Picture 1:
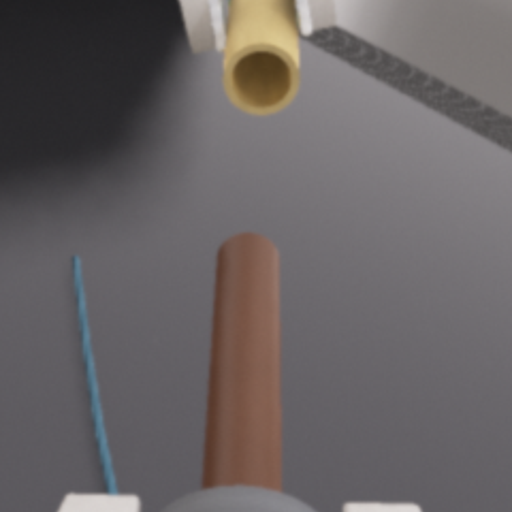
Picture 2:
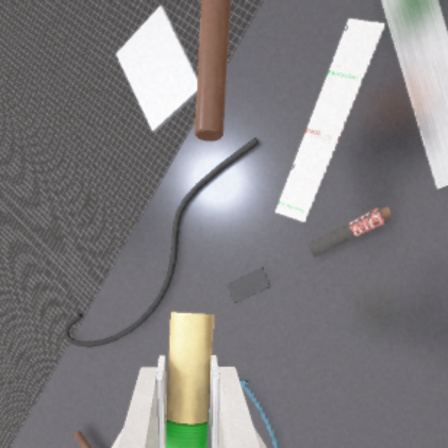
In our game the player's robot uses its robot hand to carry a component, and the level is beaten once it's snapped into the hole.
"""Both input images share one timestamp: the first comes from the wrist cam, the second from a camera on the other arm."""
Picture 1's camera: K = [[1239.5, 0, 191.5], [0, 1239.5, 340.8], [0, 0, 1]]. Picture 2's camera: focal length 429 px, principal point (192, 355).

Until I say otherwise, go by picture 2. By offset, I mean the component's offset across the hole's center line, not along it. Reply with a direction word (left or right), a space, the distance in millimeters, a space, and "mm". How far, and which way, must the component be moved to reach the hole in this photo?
left 2.1 mm

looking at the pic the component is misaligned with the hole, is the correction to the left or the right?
to the left

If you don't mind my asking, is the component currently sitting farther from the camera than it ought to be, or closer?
farther

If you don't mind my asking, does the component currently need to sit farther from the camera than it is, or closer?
closer

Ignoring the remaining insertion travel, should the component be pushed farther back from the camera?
No.
